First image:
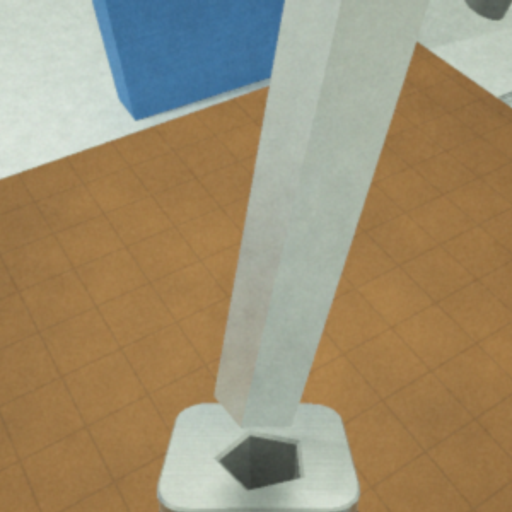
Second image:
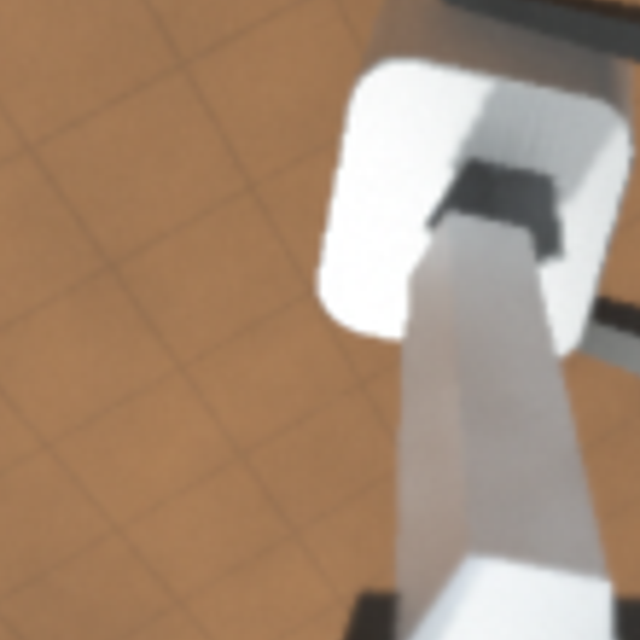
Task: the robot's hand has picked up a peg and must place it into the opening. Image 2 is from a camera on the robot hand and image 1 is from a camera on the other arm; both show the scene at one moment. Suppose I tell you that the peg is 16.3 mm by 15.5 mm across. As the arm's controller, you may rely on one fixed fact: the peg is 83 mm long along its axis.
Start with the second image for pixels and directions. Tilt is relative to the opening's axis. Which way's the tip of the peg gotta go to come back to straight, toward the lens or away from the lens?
Toward

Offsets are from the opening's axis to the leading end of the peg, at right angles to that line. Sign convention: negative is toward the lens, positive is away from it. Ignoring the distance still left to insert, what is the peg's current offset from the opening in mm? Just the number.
1.0

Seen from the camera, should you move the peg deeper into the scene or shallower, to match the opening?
Shallower

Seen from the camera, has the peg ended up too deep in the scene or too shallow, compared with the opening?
Too deep

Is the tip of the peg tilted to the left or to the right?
The tip is tilted to the left.

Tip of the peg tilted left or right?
Left

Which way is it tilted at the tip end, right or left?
left

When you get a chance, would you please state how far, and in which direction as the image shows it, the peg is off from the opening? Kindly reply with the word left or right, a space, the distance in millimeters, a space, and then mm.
left 2.2 mm
